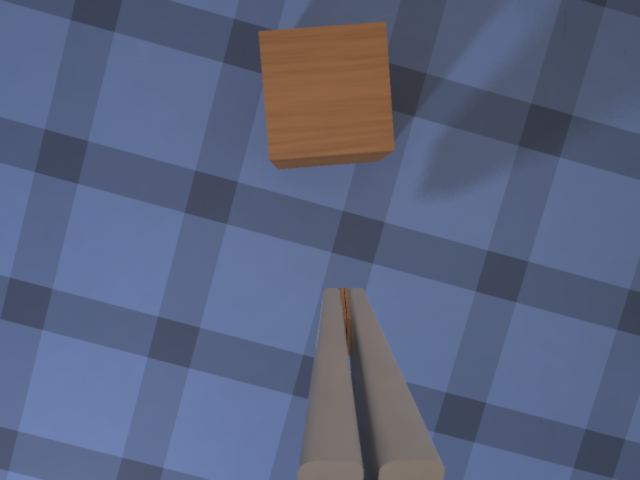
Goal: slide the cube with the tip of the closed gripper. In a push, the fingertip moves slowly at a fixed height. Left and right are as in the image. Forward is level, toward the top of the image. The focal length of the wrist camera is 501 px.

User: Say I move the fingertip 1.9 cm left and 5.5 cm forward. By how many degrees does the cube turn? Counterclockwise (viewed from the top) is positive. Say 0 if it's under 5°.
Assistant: -22

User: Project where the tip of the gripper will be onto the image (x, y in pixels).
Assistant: (283, 134)

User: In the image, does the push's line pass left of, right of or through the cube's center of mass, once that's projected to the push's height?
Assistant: Left of it

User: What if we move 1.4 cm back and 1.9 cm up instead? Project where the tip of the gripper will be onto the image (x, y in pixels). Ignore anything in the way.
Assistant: (347, 366)

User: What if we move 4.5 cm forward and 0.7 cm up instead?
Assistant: (345, 162)

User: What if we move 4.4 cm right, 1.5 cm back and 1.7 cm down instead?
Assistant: (460, 336)

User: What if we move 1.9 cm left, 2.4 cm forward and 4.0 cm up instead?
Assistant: (275, 239)

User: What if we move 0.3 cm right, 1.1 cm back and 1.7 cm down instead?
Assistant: (348, 326)
